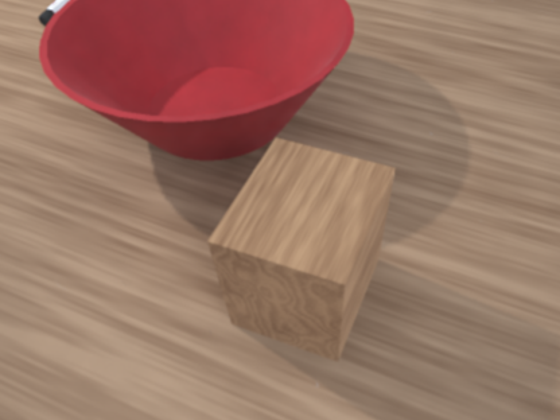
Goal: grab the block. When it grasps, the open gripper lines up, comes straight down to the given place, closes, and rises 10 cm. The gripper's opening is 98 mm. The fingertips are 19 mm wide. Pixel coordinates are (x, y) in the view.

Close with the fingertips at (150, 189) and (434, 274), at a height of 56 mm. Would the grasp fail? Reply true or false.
true
